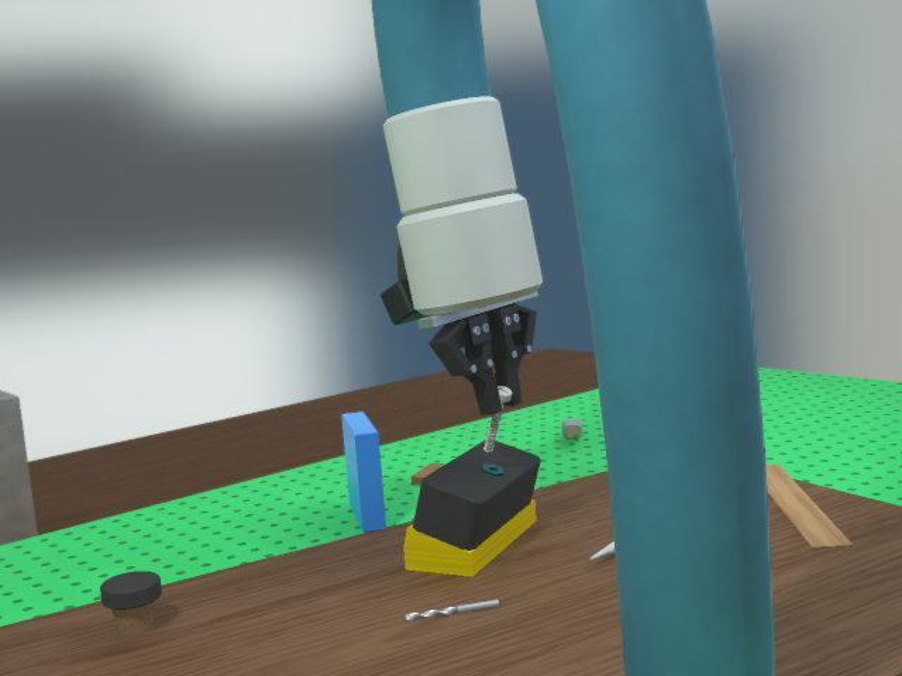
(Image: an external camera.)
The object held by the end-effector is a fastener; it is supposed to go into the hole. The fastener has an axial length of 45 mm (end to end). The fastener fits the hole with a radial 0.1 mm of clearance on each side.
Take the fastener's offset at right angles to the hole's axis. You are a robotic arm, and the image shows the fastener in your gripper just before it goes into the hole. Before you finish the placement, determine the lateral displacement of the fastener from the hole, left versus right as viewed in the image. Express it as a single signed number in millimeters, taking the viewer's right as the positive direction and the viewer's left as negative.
-5.7 mm

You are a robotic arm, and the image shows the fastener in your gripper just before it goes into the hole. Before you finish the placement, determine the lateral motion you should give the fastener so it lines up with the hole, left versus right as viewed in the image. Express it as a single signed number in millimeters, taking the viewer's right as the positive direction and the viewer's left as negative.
+5.7 mm

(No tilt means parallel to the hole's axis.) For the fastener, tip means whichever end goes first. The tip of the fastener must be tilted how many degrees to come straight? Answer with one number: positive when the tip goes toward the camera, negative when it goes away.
+12°
